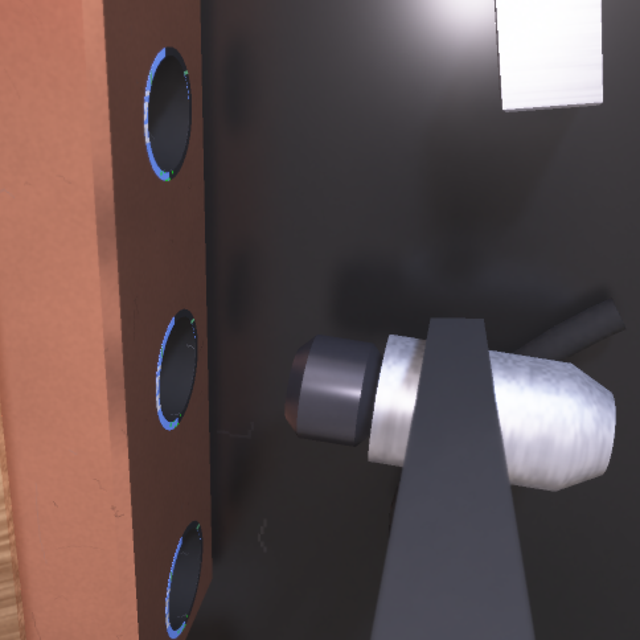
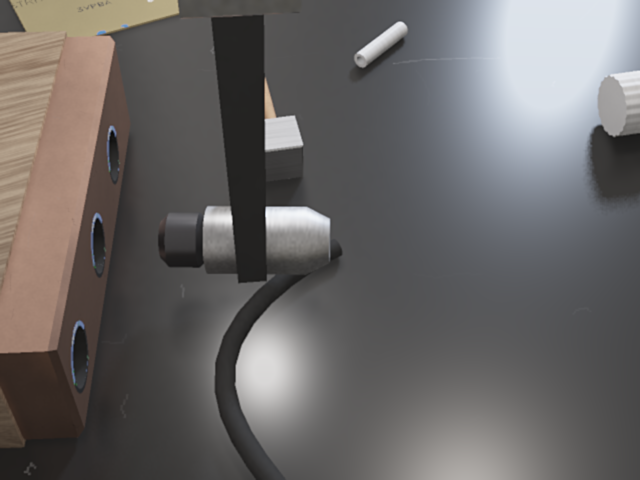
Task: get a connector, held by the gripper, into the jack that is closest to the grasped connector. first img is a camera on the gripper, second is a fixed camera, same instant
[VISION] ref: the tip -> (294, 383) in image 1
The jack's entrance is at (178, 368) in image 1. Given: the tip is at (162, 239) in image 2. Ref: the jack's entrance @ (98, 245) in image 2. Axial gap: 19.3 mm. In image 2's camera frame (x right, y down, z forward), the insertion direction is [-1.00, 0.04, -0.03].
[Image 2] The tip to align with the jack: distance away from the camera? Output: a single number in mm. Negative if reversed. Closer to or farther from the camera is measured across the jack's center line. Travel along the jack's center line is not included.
+1.1

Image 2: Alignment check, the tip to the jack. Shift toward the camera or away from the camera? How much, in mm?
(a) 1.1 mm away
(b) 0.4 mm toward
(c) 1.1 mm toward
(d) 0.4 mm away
a

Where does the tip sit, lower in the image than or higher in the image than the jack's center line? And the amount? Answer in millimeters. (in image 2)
Higher, 1.0 mm

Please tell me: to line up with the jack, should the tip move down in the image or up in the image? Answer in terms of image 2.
Down

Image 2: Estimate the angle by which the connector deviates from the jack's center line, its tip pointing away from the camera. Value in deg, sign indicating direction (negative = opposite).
+4

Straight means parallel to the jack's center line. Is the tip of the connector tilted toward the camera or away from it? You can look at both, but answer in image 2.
away

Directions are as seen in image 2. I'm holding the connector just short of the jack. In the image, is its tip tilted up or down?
Up

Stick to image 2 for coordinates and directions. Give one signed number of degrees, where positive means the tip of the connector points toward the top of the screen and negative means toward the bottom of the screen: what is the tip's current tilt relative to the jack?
2
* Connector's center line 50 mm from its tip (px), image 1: (601, 432)
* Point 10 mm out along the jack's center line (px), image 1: (239, 373)
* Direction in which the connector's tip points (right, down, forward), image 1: [-0.99, -0.16, 0.01]
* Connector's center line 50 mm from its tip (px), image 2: (327, 240)
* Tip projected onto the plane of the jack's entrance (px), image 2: (97, 242)
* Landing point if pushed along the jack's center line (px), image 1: (175, 373)

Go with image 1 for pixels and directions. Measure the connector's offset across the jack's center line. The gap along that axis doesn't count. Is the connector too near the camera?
Yes

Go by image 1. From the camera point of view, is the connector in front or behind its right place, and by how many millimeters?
In front, 1.3 mm

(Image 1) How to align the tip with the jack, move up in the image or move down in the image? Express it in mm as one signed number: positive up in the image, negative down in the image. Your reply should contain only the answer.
+0.8

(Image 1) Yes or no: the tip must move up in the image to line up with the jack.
Yes
